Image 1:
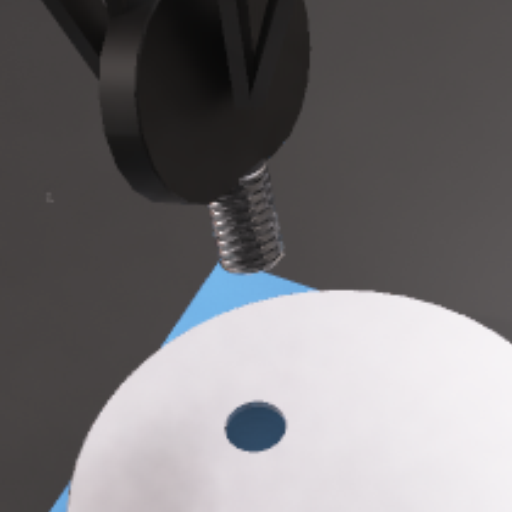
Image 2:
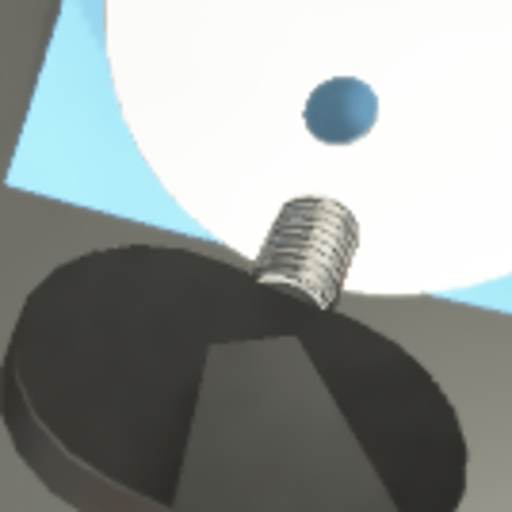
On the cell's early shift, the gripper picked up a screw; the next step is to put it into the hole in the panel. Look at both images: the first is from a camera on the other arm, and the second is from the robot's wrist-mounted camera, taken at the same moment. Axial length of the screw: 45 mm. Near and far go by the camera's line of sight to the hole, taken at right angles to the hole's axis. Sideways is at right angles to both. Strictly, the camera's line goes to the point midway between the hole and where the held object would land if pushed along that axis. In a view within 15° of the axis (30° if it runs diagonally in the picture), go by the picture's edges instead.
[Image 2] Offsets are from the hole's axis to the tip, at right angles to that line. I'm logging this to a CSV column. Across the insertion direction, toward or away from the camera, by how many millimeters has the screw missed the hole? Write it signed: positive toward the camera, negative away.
3.7
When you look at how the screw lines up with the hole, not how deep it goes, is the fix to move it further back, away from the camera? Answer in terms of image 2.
Yes
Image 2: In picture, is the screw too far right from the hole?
No
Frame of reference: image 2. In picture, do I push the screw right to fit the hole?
Yes
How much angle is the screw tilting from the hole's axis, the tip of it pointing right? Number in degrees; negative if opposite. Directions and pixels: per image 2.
22
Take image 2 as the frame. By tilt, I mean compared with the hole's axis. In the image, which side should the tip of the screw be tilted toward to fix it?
Left
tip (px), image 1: (252, 260)
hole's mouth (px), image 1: (255, 426)
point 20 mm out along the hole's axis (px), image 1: (243, 351)
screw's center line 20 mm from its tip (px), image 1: (226, 135)
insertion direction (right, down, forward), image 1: [0.10, 0.58, 0.81]
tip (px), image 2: (318, 227)
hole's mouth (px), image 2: (341, 111)
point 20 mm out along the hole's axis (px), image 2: (364, 181)
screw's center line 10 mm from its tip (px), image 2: (294, 284)
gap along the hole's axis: 33.3 mm
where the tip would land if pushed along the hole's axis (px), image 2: (287, 102)
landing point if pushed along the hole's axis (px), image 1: (272, 392)
